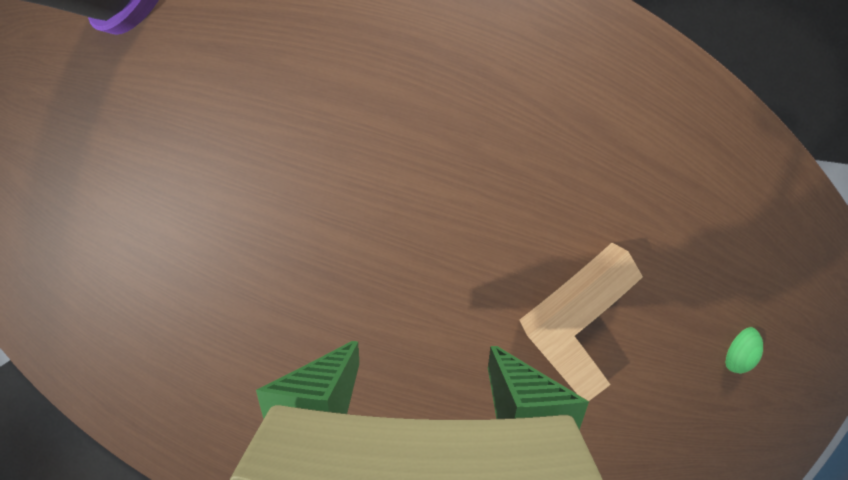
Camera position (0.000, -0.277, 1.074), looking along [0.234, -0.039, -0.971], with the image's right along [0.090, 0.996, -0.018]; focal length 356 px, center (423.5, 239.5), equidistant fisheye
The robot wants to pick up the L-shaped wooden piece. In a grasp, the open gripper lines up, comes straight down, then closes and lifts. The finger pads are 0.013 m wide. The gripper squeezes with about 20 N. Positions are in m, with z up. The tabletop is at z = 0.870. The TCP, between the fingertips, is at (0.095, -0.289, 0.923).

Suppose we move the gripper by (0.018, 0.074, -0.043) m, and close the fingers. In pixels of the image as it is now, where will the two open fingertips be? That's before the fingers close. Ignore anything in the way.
(493, 332) and (588, 330)

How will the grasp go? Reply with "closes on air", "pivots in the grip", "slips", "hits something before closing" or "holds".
holds
